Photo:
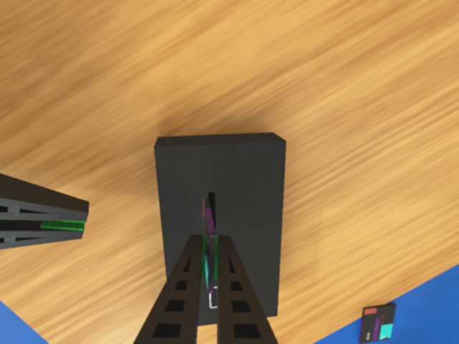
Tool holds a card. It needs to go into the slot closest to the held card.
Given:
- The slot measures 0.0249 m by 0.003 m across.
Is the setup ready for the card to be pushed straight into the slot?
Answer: Not yet. Roll the card 3° counterclockwise, as seen from its back end. Shift the card 3.8 mm right and 3.7 mm farther from the camera. Then push it straight in.
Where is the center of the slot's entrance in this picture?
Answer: (212, 216)
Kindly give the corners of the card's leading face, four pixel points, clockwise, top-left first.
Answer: (203, 197), (208, 197), (207, 245), (202, 245)
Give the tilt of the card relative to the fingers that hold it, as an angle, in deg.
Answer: 8°
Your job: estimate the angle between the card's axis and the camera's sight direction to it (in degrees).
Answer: 28°
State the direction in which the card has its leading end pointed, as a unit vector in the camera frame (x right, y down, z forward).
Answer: [-0.15, -0.31, 0.94]
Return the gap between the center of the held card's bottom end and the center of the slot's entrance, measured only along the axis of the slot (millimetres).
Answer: 11.3 mm
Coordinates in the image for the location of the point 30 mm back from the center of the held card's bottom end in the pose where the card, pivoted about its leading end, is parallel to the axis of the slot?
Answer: (211, 261)
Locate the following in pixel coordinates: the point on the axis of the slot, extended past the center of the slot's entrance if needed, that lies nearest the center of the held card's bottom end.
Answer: (214, 227)
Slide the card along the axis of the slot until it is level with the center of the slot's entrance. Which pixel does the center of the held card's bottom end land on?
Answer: (203, 210)
